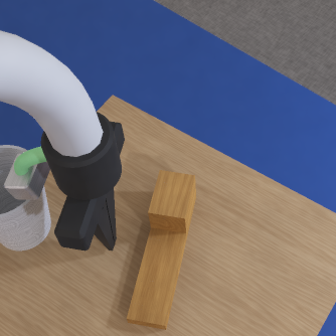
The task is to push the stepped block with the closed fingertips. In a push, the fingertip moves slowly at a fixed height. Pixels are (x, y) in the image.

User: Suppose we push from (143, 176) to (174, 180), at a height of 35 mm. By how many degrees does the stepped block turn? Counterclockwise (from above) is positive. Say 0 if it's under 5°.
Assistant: -12
